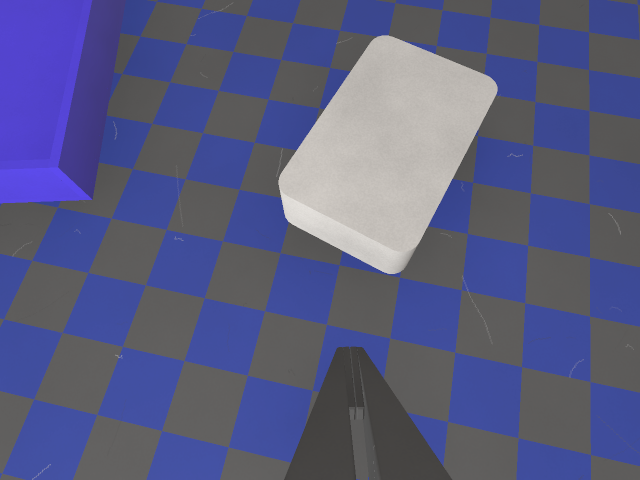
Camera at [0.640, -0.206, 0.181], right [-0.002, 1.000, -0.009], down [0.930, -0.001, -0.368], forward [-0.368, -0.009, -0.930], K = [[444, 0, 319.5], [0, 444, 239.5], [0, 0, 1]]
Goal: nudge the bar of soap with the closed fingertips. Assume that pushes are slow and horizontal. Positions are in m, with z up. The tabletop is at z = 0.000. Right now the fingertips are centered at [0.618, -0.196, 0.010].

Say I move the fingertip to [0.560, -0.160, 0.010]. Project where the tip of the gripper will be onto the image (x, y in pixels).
[431, 213]

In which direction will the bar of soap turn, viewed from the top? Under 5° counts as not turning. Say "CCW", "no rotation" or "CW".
CCW

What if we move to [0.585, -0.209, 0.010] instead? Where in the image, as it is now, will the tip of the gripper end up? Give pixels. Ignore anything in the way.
[315, 269]
